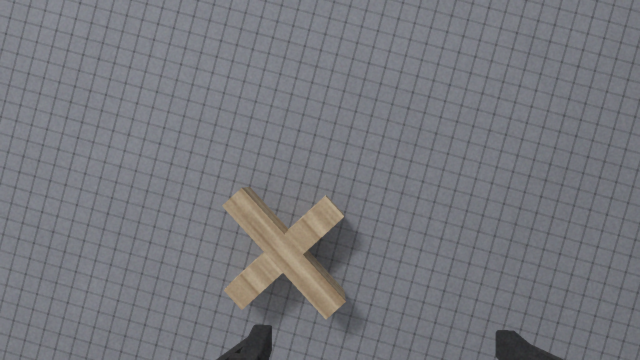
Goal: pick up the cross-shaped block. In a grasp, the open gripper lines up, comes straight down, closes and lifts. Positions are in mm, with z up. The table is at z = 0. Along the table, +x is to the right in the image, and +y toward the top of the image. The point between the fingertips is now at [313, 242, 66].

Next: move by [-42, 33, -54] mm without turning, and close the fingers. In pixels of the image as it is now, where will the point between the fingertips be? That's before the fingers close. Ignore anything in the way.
[297, 242]

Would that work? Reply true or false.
true

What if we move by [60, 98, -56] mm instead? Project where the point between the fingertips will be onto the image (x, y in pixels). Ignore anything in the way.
[466, 134]

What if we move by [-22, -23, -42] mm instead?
[331, 344]
